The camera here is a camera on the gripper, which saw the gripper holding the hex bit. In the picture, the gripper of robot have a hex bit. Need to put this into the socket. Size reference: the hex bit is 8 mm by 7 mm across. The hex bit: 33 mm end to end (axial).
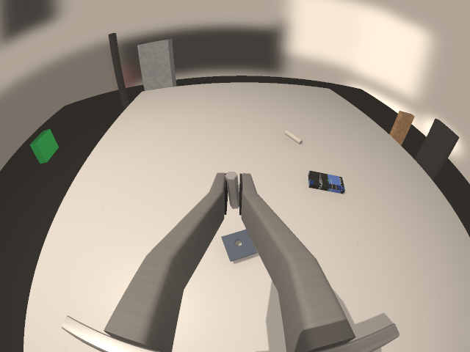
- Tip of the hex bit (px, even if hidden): (235, 205)
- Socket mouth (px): (238, 242)
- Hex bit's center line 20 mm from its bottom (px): (233, 188)
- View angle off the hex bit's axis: 36°
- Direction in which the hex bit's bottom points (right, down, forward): [0.08, 0.70, 0.71]
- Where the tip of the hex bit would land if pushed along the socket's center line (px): (234, 250)
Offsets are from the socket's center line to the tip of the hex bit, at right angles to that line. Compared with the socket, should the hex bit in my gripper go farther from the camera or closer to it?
It should go farther from the camera.
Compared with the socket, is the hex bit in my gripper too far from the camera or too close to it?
It's too close to the camera.
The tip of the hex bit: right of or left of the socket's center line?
Left
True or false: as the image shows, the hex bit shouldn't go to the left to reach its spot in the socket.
True
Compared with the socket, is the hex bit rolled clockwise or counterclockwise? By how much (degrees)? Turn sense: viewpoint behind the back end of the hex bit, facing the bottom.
Unclear from this view: probably between 48° clockwise and 9° clockwise. I'd look again from closer, or from another side.
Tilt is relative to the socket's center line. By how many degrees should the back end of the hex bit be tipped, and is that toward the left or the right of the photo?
5°, toward the right.
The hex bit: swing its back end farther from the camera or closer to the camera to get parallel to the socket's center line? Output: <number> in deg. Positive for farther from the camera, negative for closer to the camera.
+2
